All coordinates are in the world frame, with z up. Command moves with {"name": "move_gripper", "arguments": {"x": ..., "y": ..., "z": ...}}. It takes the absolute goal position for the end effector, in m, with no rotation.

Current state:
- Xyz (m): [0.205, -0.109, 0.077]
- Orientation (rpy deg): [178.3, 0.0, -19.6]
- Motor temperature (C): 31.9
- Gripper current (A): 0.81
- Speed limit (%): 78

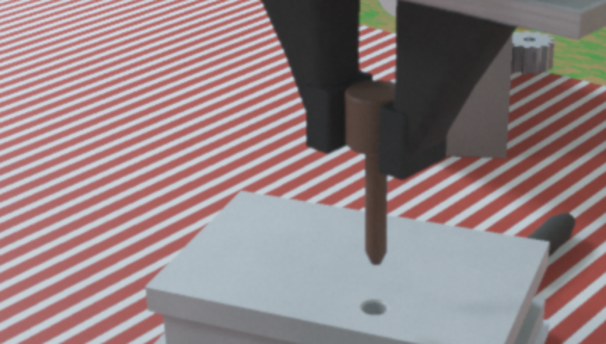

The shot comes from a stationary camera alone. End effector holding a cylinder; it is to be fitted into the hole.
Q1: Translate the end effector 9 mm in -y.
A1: {"name": "move_gripper", "arguments": {"x": 0.205, "y": -0.118, "z": 0.077}}

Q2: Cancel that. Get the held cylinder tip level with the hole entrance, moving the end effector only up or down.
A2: {"name": "move_gripper", "arguments": {"x": 0.205, "y": -0.109, "z": 0.063}}
